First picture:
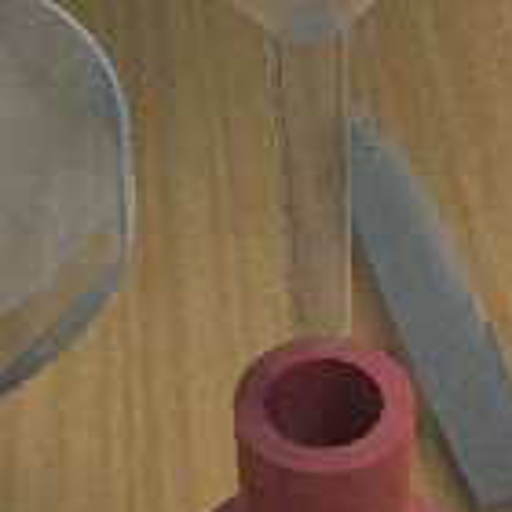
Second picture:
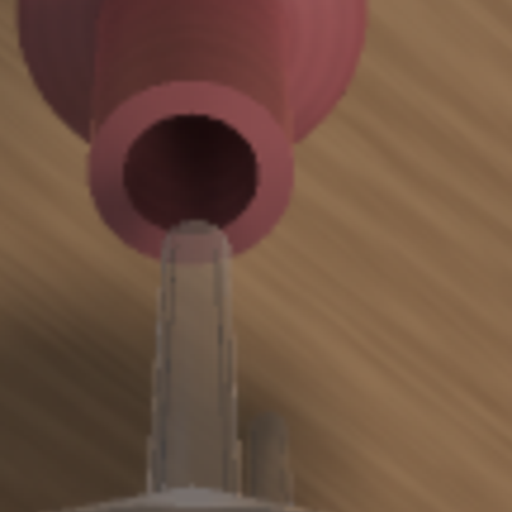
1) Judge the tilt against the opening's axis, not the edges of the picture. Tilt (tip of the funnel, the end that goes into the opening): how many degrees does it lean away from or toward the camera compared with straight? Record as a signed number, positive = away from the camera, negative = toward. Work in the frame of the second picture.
-2°

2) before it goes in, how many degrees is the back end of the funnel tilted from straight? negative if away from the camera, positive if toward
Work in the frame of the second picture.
-2°

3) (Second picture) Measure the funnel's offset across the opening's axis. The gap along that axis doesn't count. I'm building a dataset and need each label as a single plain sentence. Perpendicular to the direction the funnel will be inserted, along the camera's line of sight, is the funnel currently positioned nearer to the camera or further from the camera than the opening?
It is positioned further from the camera.

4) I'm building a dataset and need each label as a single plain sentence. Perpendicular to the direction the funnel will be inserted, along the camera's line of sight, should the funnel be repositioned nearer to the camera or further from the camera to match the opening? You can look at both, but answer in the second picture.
It should be repositioned nearer to the camera.
